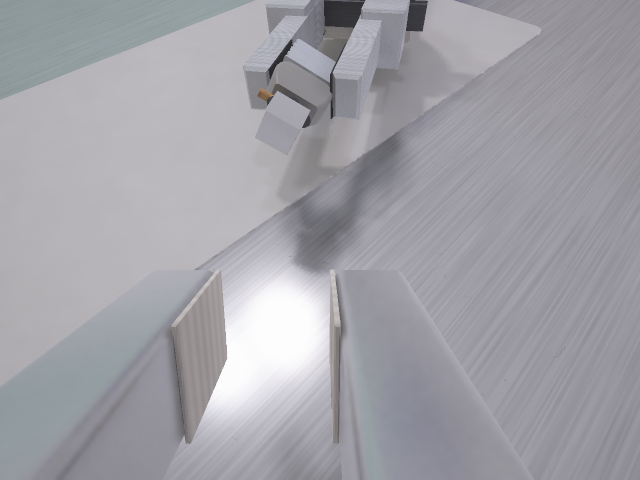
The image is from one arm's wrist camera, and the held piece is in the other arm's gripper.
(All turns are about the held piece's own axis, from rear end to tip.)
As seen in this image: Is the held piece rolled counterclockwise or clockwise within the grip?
Clockwise
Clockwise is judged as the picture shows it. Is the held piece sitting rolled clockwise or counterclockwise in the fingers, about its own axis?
Clockwise
